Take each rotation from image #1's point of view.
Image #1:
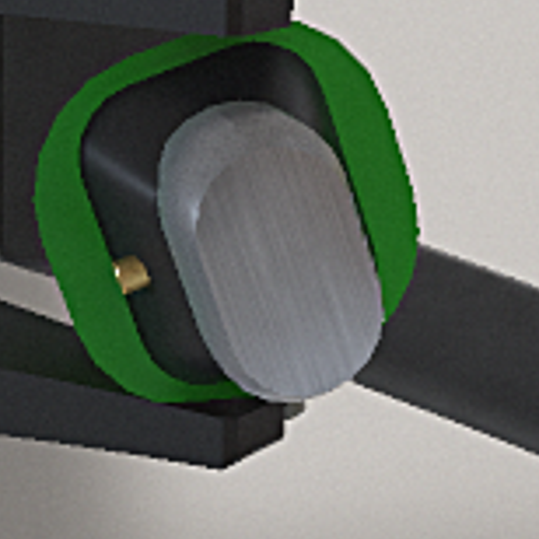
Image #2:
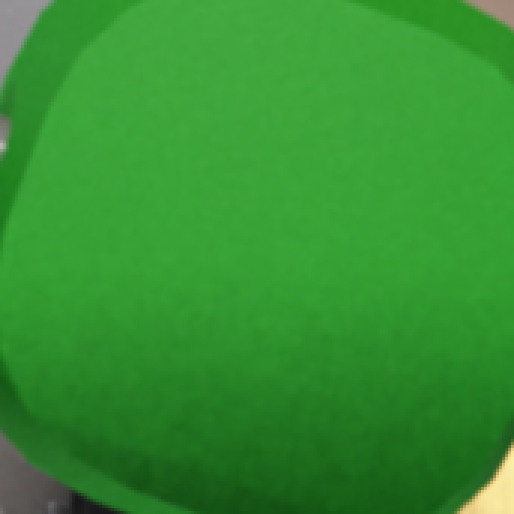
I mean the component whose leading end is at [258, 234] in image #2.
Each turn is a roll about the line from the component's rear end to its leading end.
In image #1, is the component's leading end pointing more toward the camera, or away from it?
Toward
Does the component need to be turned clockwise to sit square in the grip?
Yes
